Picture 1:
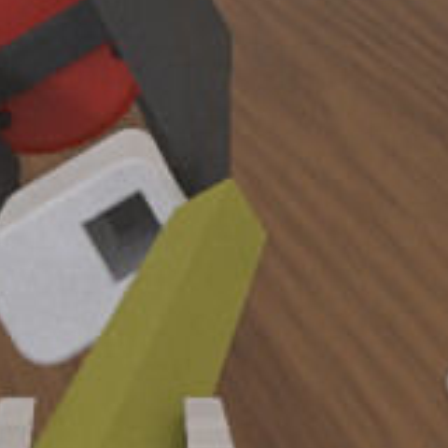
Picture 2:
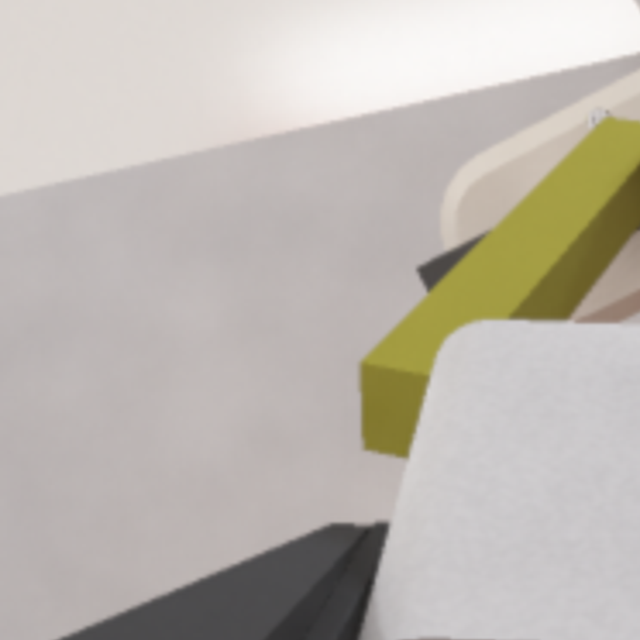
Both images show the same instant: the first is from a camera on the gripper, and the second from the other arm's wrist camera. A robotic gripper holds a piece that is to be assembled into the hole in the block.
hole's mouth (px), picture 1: (128, 237)
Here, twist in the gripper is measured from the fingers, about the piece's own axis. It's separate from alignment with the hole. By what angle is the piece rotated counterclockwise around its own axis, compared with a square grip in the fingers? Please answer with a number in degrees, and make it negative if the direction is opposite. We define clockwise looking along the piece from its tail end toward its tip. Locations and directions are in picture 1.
32
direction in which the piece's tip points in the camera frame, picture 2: [-0.29, 0.42, -0.86]
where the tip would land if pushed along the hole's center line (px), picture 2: (398, 449)
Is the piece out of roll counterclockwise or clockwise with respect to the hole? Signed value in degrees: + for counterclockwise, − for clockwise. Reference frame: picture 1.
1
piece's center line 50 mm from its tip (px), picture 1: (151, 370)
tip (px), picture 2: (407, 416)
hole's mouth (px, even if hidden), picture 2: (540, 419)
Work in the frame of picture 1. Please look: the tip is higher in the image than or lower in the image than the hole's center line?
higher
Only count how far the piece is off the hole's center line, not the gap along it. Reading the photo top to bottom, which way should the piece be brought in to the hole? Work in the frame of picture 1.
Toward the bottom
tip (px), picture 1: (220, 221)
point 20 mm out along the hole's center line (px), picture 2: (553, 319)
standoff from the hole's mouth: 6 mm
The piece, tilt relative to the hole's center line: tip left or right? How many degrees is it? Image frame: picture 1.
right, 13 degrees
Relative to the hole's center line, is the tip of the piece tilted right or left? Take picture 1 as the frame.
right
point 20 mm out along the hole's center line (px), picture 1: (129, 265)
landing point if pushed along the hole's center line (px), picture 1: (217, 214)
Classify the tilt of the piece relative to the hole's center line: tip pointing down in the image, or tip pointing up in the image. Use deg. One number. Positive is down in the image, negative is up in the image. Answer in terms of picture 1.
-9
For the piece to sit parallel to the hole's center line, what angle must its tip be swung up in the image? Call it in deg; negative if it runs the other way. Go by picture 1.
-9
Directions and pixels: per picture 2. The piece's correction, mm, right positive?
12 mm
